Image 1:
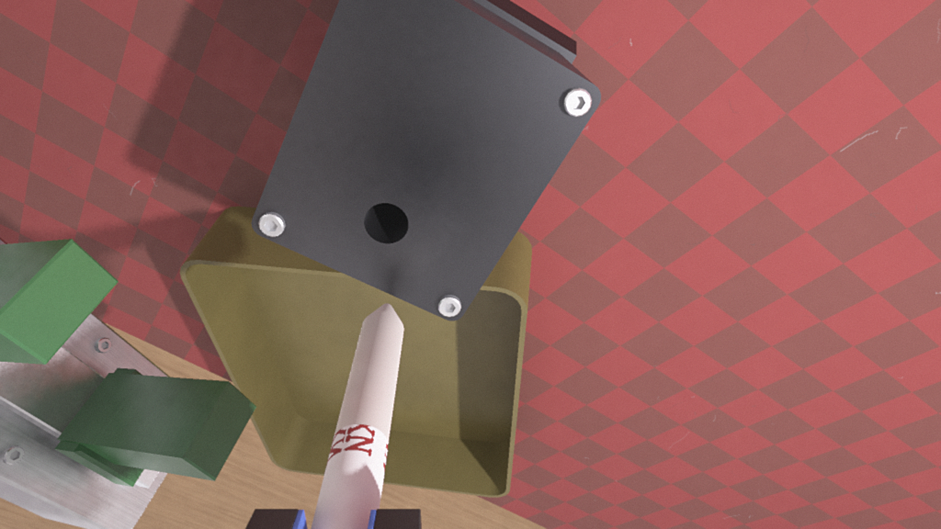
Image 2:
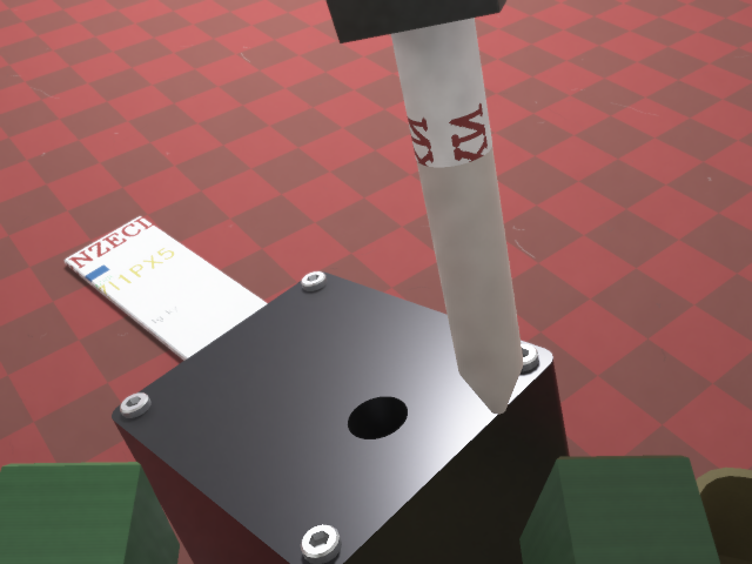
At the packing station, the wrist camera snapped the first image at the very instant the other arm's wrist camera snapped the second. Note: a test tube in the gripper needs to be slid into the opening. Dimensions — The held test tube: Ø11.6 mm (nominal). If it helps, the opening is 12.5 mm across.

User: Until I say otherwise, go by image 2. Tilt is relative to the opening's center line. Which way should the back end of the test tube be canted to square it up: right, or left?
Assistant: It should be canted left.
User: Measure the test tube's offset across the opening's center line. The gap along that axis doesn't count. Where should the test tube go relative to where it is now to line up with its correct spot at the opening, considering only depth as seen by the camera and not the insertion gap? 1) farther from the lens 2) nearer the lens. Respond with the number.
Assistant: 1
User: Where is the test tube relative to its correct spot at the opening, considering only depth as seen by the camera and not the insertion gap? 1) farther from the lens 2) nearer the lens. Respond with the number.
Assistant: 2
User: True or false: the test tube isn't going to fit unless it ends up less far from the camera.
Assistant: False
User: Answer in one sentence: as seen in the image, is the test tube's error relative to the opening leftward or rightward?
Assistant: Its error is rightward.
